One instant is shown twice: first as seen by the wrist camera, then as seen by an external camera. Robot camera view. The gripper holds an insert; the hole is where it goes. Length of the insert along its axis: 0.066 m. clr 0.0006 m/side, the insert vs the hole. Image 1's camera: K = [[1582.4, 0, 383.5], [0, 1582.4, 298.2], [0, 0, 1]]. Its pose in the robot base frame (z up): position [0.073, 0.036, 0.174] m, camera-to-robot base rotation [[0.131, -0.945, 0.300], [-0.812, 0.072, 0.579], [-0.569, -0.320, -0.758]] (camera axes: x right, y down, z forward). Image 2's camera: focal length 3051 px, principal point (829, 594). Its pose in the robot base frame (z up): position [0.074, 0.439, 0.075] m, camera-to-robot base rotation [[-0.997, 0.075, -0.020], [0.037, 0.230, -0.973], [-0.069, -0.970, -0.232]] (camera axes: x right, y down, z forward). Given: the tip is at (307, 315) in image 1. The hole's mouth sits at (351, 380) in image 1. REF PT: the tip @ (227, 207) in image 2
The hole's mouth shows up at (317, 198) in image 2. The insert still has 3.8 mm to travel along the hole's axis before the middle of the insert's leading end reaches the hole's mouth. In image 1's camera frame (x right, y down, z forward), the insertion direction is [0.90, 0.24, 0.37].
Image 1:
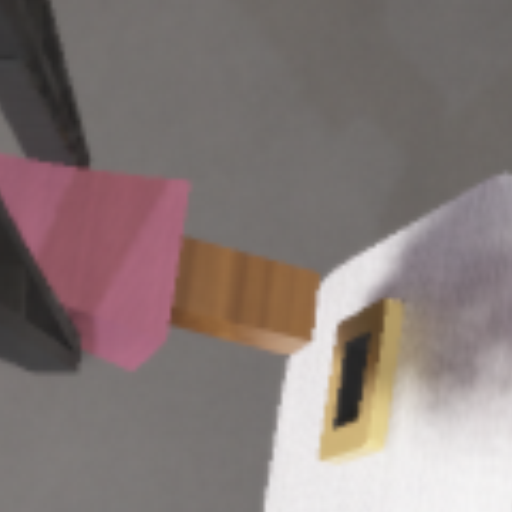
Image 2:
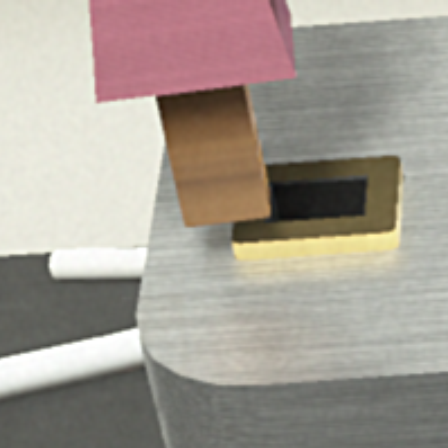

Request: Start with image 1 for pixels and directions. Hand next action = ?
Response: Roll the insert 6 deg clockwise, as seen from its back end. Shift the insert 6 mm down in the image and 8 mm towards the camera. Then guide it straight in.
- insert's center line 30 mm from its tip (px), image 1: (40, 245)
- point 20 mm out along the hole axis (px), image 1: (172, 336)
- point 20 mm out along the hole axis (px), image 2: (283, 24)
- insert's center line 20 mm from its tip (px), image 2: (188, 29)
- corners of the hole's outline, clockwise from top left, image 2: (272, 183), (365, 176), (362, 214), (267, 221)
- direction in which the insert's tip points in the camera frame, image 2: [0.04, 0.73, 0.68]
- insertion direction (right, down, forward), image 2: [0.04, 0.73, 0.68]
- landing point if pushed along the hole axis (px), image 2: (234, 239)
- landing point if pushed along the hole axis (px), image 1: (339, 323)
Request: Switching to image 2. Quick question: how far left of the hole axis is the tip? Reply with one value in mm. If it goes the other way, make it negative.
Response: 9
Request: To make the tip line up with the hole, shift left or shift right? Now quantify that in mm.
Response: right, 9 mm
